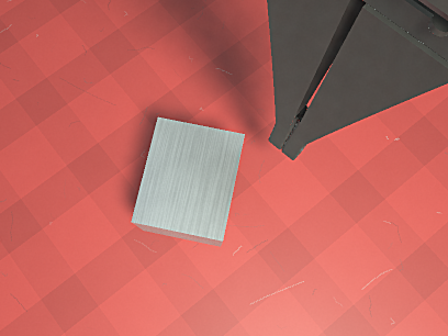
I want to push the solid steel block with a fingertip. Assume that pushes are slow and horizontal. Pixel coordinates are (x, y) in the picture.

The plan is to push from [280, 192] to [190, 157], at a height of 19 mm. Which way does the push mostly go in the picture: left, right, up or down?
left

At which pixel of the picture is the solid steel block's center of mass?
[190, 185]

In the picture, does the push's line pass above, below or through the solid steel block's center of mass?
Above it

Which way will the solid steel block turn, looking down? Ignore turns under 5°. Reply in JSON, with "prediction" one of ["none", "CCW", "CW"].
{"prediction": "CCW"}
